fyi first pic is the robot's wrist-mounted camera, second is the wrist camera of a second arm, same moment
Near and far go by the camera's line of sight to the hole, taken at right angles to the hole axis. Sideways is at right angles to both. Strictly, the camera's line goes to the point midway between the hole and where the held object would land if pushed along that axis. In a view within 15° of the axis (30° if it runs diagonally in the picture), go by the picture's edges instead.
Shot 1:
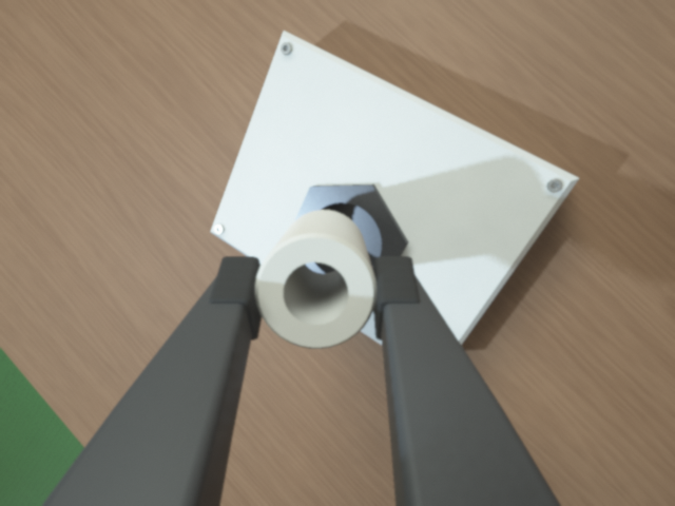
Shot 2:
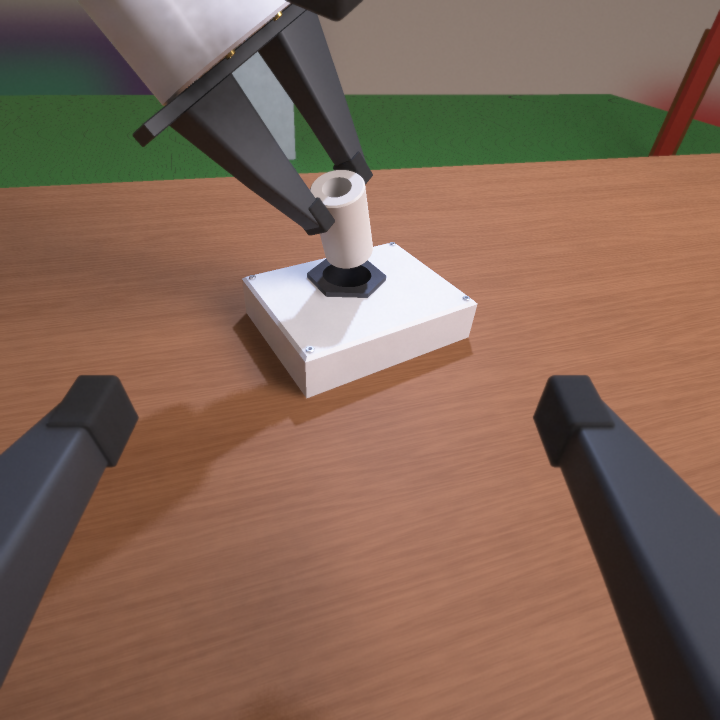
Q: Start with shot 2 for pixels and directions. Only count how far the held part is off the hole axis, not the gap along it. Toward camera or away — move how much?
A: 1.0 mm toward the camera.

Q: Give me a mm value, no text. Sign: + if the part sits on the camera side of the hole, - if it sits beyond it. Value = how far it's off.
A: -1.0

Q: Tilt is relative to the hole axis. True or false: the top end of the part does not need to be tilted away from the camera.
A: False

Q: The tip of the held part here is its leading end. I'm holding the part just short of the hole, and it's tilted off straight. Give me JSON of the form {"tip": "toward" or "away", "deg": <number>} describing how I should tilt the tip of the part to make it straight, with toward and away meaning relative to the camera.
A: {"tip": "toward", "deg": 19}

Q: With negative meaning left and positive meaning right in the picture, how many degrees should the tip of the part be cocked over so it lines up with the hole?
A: -10°
